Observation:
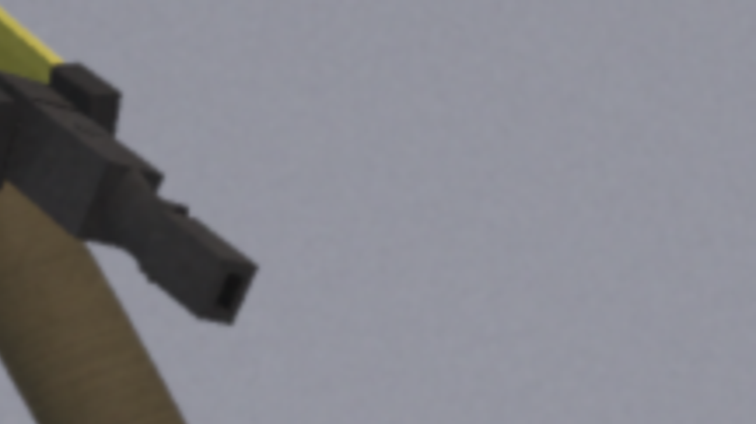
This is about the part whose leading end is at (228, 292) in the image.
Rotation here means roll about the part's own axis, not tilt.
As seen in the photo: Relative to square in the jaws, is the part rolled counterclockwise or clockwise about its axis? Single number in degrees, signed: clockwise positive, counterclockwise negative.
+17

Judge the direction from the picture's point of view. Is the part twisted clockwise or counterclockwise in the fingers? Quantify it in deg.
17 degrees clockwise

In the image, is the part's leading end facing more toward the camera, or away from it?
toward

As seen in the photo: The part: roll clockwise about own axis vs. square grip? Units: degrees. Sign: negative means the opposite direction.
+17
